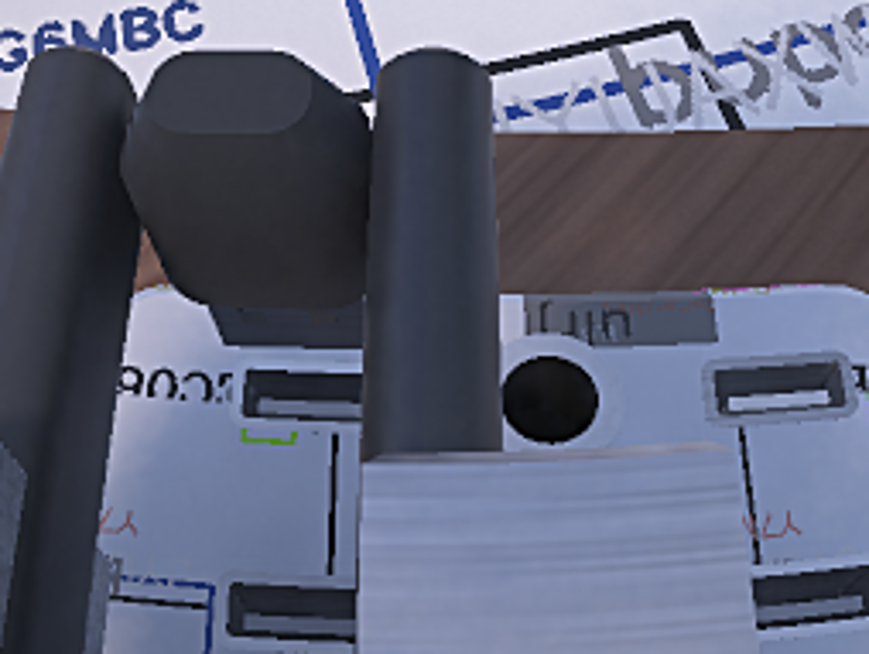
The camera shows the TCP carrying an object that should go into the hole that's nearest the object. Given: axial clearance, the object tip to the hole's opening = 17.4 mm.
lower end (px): (300, 324)
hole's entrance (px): (311, 396)
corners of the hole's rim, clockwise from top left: (245, 368), (381, 374), (379, 423), (241, 417)
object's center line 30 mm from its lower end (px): (231, 101)
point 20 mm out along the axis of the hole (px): (291, 304)
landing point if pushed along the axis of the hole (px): (317, 401)
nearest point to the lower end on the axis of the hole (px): (294, 318)
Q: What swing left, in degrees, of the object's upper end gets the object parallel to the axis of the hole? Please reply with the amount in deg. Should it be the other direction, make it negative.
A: -3
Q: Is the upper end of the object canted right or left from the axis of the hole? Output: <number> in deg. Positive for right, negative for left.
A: -3
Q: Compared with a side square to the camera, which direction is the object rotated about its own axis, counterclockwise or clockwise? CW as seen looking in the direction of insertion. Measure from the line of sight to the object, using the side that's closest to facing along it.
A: clockwise
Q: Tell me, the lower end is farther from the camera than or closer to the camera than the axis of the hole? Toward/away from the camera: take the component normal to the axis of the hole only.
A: closer
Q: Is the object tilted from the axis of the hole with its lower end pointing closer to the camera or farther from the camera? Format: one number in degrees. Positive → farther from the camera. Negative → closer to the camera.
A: -3
